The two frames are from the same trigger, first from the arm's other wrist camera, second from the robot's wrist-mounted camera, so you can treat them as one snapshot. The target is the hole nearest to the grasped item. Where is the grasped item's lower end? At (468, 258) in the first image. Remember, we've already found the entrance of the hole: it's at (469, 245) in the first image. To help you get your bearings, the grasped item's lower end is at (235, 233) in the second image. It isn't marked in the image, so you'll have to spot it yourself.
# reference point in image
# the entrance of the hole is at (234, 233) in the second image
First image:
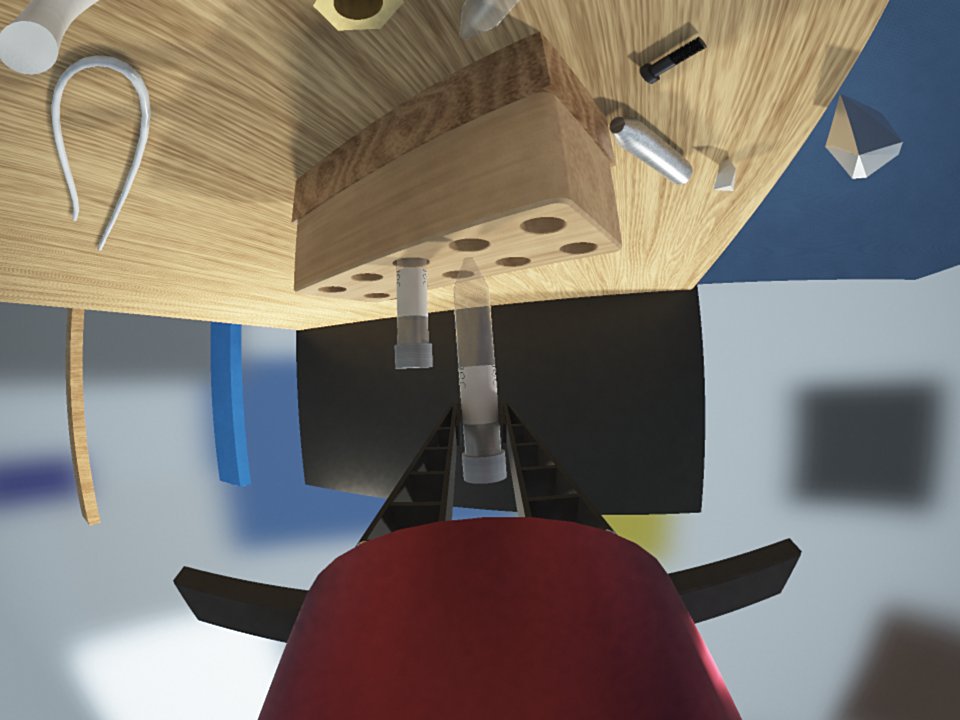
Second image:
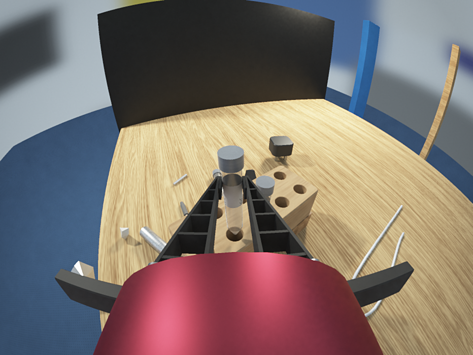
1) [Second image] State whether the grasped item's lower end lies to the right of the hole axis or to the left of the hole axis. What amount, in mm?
1 mm right
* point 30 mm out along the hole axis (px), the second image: (234, 214)
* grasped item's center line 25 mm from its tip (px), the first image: (473, 318)
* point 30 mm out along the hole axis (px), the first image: (472, 315)
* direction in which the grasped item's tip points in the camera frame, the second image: [0.03, 0.77, 0.63]
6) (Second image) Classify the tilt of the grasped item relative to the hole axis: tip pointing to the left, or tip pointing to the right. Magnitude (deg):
2 degrees right
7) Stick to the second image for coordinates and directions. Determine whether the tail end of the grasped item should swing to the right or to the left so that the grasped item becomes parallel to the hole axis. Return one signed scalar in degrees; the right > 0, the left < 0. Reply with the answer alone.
2
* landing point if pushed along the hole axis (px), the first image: (468, 243)
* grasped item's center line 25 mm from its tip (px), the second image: (234, 216)
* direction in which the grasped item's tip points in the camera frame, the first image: [-0.08, -1.00, 0.03]
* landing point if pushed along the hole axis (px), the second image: (235, 236)
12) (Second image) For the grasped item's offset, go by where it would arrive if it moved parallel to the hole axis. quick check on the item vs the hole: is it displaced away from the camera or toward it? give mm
toward the camera, 3 mm
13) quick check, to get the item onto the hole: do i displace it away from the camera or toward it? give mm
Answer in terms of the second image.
away from the camera, 3 mm
